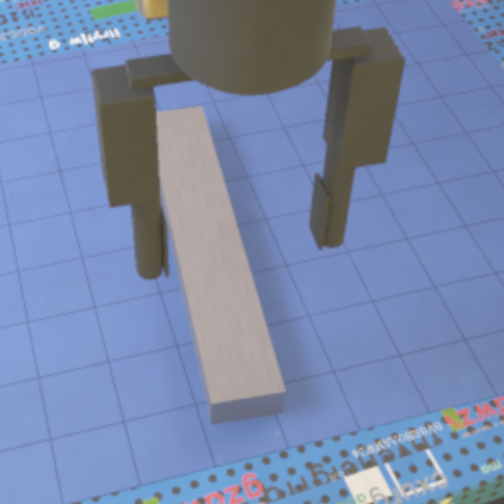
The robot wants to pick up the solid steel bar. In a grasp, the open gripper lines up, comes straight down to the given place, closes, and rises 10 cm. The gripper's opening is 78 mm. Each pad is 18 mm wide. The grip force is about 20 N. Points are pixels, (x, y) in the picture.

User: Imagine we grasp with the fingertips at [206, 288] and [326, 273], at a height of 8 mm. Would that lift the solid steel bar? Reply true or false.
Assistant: false
